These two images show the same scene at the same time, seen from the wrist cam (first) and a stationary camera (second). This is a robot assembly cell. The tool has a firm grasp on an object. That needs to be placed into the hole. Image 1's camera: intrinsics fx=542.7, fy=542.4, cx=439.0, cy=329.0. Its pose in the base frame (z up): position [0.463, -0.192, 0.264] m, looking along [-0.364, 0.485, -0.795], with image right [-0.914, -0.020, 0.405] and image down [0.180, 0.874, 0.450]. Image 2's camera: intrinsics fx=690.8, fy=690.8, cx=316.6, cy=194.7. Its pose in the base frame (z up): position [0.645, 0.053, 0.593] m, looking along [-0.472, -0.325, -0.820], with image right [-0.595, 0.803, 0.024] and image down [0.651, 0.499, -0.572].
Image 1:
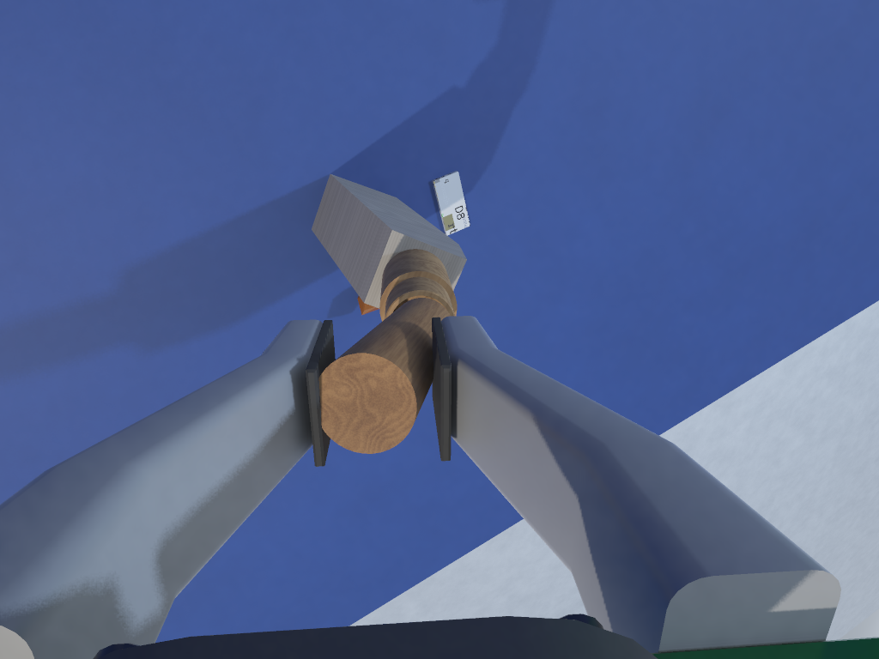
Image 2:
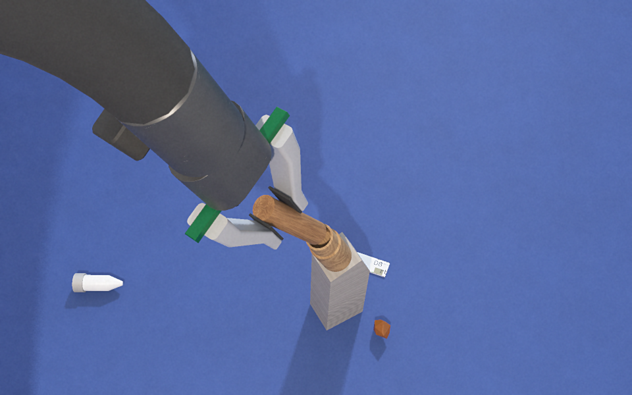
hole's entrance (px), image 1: (420, 324)
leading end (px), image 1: (422, 328)
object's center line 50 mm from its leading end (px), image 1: (389, 371)
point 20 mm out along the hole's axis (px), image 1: (423, 348)
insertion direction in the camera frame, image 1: [-0.08, -0.35, 0.93]
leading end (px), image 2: (316, 232)
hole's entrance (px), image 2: (319, 236)
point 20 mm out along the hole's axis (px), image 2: (311, 227)
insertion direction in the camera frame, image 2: [0.29, 0.39, 0.87]
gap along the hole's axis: 6.2 mm
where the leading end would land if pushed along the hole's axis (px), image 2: (318, 235)
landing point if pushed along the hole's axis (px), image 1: (421, 321)

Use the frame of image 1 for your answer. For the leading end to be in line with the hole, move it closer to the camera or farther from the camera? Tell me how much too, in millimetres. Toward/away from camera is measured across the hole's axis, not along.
farther, 1.1 mm

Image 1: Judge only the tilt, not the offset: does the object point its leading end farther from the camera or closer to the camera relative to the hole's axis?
farther

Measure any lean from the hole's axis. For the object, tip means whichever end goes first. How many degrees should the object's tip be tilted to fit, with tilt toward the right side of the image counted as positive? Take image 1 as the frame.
-9.9°

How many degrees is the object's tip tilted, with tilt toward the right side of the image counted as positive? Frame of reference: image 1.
9.9°

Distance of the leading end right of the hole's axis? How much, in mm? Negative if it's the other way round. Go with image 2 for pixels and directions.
-0.7

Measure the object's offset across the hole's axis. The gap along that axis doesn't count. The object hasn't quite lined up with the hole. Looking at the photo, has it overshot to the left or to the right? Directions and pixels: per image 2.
It has overshot to the left.

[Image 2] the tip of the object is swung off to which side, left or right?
right

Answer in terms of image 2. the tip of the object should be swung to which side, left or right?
left
